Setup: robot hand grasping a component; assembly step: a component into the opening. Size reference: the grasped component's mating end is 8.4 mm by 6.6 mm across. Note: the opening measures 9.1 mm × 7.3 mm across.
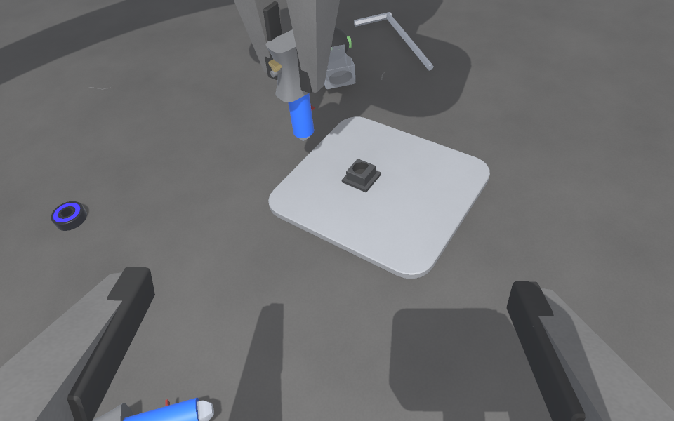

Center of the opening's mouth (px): [361, 168]
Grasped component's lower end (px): [304, 138]
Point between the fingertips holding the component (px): [293, 80]
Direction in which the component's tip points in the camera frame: [0.07, 0.66, 0.75]
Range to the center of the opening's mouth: 27.5 cm
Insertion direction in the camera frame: [0.07, 0.66, 0.75]
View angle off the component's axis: 50 deg
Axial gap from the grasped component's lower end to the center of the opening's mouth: 5.8 mm
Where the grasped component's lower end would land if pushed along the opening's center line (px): [306, 146]
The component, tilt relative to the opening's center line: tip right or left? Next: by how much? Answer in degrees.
0 deg
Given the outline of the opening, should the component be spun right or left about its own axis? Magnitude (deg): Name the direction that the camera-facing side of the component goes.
Right, 17 deg
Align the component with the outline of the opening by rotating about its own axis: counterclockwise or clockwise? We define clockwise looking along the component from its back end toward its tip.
Counterclockwise
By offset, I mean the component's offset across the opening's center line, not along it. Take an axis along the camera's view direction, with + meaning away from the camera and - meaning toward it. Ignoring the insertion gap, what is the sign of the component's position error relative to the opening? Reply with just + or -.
+
